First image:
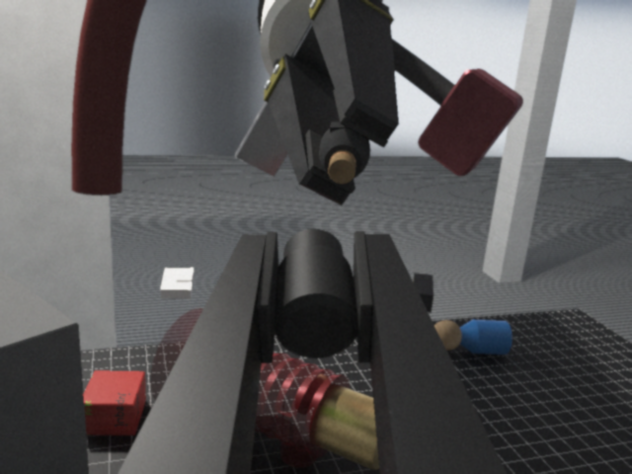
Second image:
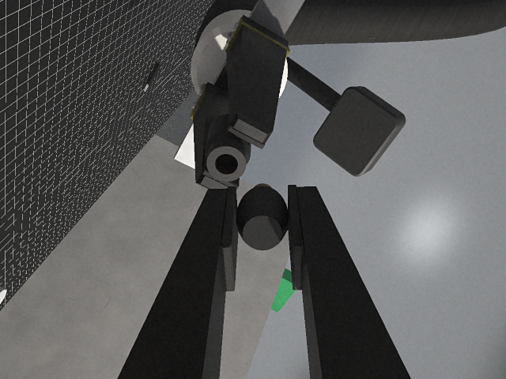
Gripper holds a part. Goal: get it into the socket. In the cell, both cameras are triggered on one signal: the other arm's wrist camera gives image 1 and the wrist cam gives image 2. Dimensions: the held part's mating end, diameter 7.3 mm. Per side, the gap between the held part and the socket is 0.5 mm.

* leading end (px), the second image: [262, 193]
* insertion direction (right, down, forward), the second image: [0.02, -0.52, 0.86]
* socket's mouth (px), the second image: [226, 164]
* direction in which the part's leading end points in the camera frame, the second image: [0.02, -0.39, 0.92]
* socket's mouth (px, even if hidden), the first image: [313, 254]
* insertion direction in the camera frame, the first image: [0.03, 0.53, -0.85]
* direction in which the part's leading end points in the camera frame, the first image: [-0.10, 0.47, -0.88]
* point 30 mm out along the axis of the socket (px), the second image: [220, 208]
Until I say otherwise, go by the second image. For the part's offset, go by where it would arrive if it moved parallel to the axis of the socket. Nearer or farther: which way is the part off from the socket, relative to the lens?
Nearer
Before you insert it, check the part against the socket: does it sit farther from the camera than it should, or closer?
Closer
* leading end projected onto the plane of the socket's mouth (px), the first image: [348, 216]
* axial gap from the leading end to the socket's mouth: 24 mm
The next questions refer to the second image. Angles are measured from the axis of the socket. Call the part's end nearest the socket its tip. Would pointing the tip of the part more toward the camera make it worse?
No
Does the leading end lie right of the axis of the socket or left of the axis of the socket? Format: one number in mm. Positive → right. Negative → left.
13
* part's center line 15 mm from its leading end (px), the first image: [344, 152]
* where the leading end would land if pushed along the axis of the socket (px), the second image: [262, 158]
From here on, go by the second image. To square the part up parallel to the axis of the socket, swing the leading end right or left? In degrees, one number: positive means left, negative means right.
1
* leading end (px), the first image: [341, 171]
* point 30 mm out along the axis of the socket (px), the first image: [310, 196]
